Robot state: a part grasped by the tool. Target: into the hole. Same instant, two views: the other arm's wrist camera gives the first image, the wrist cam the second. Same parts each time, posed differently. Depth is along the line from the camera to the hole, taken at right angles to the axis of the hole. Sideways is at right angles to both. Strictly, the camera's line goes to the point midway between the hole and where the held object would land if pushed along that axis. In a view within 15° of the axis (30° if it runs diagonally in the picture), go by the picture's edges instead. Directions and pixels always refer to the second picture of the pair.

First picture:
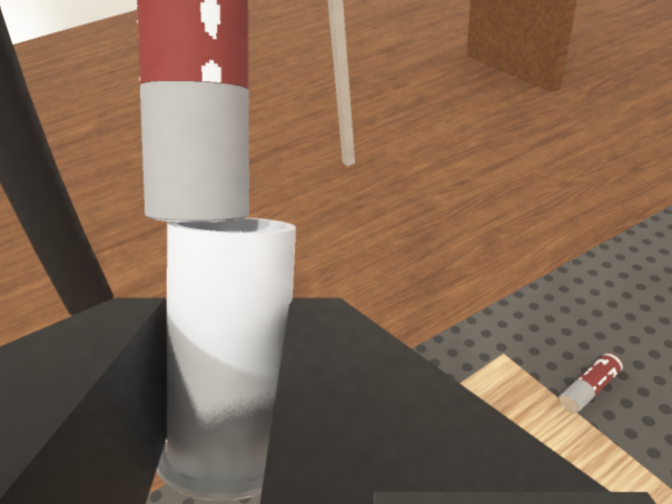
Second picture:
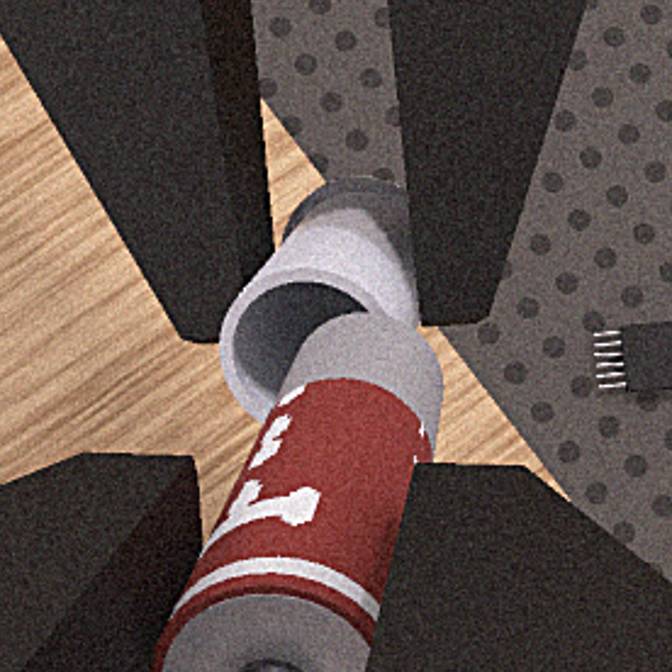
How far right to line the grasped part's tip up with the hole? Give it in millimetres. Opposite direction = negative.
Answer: -6.0
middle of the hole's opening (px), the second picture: (309, 356)

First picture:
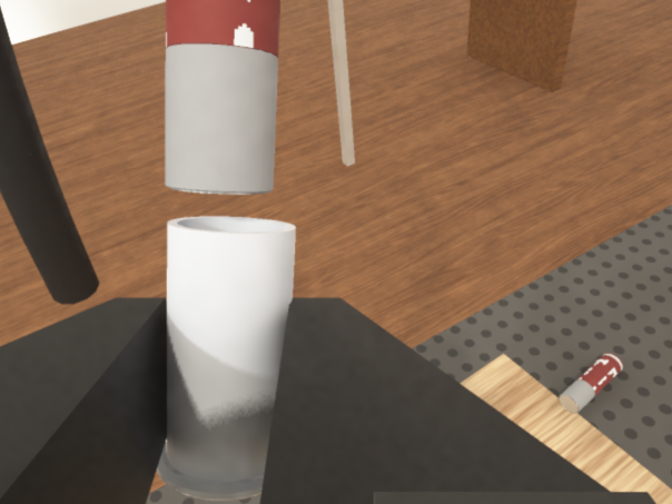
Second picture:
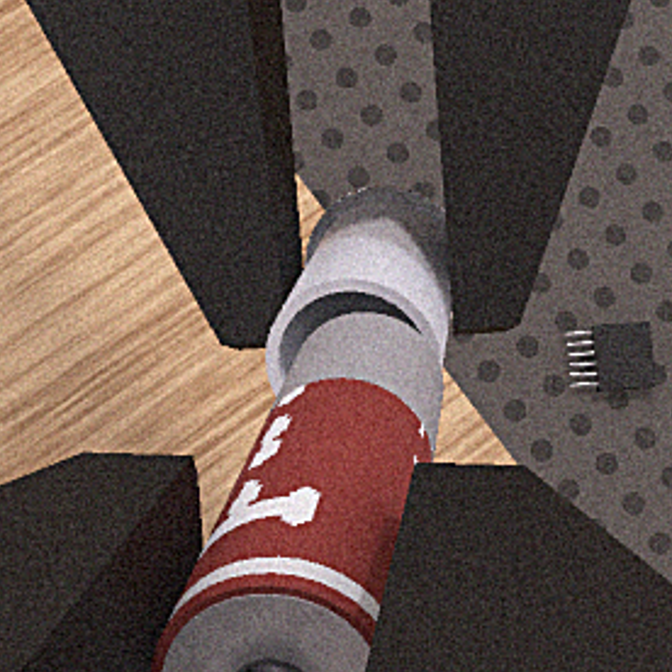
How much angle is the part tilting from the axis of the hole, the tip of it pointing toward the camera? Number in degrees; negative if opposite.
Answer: 0
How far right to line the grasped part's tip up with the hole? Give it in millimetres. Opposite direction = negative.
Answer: -1.9
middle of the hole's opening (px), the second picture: (353, 363)
